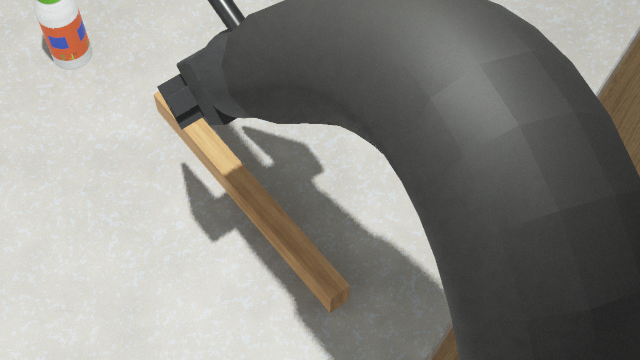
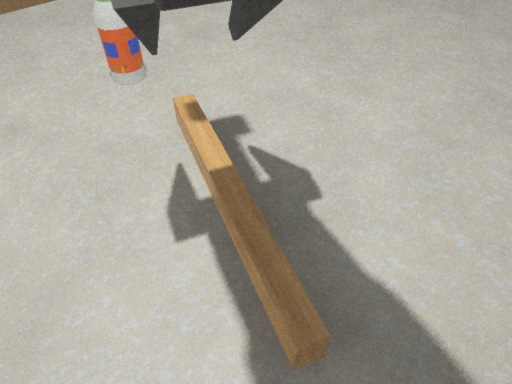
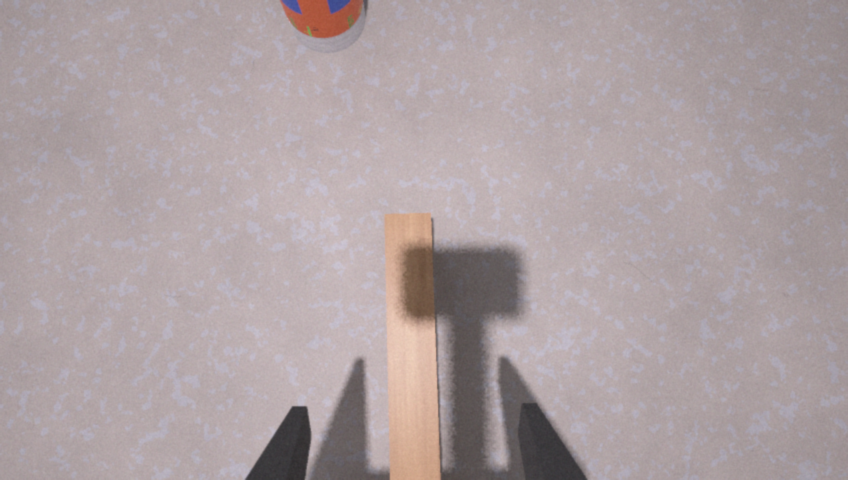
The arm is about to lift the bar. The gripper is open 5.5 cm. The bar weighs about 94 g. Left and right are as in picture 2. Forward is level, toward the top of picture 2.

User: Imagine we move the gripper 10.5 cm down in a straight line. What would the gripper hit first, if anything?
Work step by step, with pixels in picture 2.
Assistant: Path of the gripper's tip: [193, 39] to [208, 153]
Height above the table: 11.5 cm to 1.0 cm
Nothing is in the way.
Answer: Nothing
